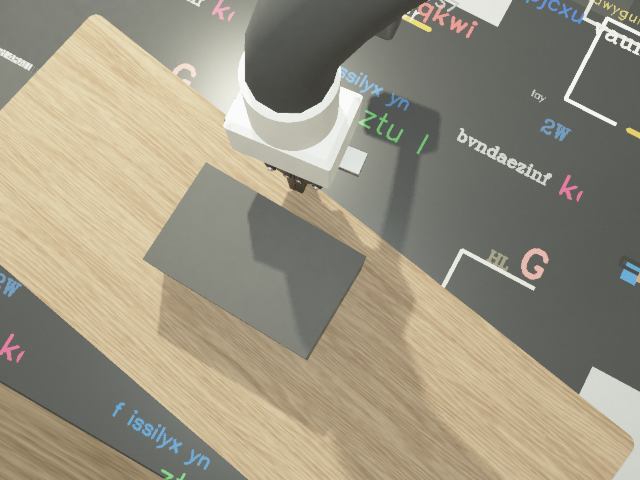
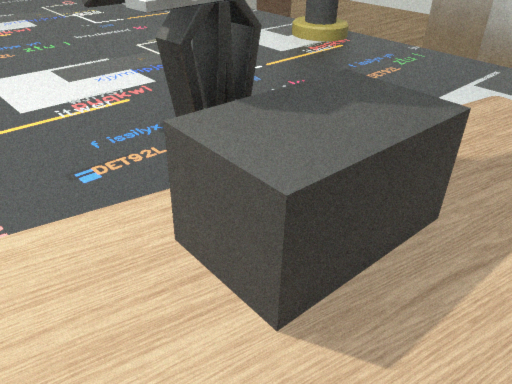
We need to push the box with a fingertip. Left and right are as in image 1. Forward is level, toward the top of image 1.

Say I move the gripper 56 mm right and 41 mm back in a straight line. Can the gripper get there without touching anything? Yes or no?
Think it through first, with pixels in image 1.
Path of the gripper's tip: [300, 181] to [364, 227]
Height above the table: 7 mm to 7 mm
Nothing is in the way.
Answer: Yes
